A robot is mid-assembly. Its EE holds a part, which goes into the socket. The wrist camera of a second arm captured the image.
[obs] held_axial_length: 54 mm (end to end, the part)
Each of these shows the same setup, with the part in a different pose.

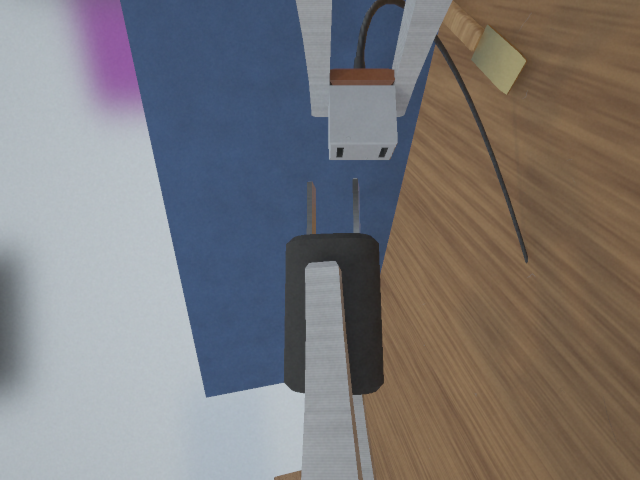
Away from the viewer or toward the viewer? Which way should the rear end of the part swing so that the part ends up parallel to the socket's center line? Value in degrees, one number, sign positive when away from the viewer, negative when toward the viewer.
0

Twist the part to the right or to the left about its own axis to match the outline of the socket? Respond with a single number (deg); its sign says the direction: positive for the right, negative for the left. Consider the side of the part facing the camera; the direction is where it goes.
+9

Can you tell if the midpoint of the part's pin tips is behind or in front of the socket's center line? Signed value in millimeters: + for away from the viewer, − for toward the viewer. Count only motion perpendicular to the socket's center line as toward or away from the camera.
-2.1

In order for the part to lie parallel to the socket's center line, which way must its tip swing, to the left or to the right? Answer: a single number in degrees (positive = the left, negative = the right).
0
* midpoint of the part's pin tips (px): (333, 182)
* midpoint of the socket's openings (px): (361, 152)
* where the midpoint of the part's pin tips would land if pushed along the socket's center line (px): (333, 150)

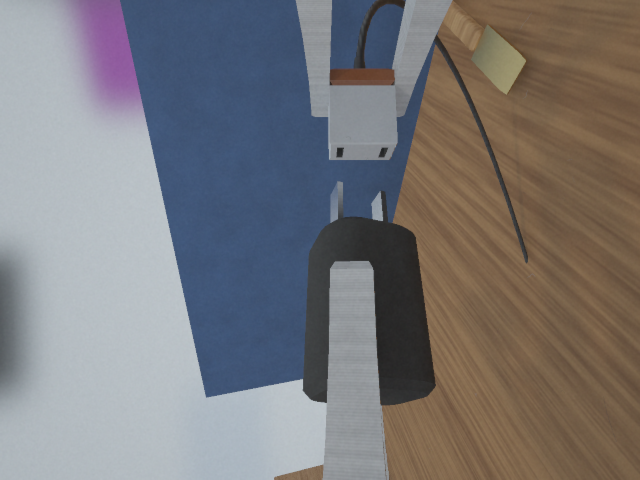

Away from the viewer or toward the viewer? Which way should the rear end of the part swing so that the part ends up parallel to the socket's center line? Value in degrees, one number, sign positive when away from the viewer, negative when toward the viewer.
+20

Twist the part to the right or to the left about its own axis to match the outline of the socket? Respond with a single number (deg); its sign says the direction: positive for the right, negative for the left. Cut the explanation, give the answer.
-16

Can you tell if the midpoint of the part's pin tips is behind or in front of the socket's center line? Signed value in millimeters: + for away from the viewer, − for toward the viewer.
-0.9

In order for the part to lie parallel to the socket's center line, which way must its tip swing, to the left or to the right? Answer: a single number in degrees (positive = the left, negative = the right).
-1
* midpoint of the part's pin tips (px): (357, 192)
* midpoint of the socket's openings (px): (361, 152)
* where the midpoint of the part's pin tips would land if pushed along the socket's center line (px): (356, 151)

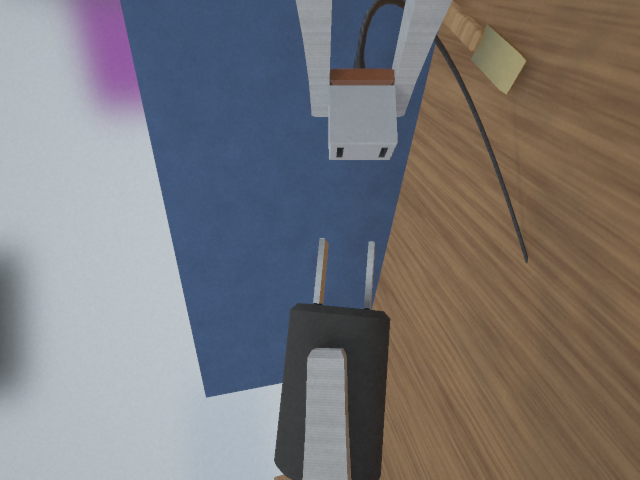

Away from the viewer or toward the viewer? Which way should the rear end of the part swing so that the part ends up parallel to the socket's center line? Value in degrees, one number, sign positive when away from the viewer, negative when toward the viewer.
-1

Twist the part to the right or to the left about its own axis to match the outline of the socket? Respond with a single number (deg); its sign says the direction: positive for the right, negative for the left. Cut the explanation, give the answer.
+10

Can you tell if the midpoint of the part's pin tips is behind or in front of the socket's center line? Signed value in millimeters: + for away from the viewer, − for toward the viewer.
-5.6

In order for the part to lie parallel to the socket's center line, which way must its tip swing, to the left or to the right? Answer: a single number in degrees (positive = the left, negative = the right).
+6
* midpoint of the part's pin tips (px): (347, 241)
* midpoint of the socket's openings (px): (361, 152)
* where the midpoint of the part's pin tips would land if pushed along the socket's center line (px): (346, 144)

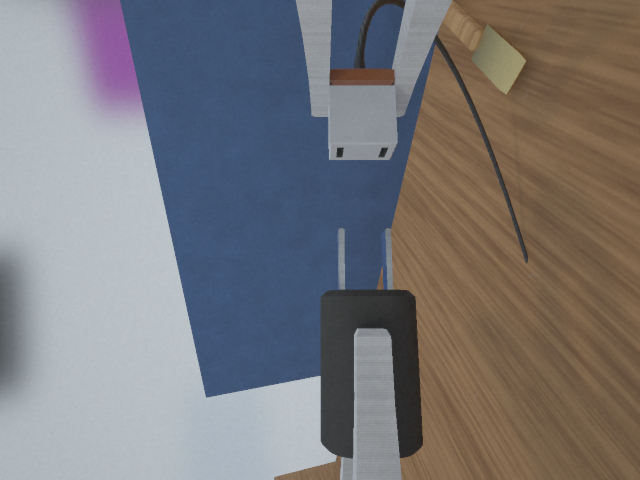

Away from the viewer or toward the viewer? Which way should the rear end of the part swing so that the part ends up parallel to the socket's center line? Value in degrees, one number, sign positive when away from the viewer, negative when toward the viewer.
0

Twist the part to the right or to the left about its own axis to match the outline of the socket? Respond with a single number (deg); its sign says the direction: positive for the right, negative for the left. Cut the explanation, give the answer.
0

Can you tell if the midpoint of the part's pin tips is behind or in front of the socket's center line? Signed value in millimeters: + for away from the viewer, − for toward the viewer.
0.0

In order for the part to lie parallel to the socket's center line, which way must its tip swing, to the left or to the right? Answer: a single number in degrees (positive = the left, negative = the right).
0
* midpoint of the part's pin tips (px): (363, 230)
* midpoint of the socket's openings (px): (361, 152)
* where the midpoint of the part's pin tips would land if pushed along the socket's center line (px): (361, 152)

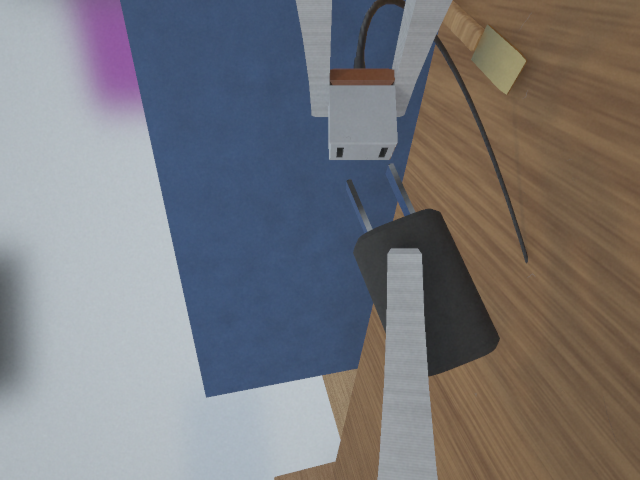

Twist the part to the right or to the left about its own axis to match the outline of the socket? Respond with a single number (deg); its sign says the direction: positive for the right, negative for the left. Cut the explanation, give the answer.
+2

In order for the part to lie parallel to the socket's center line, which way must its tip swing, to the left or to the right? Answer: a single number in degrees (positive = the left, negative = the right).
-21
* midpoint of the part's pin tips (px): (368, 175)
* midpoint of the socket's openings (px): (361, 152)
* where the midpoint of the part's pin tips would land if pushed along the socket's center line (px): (367, 152)
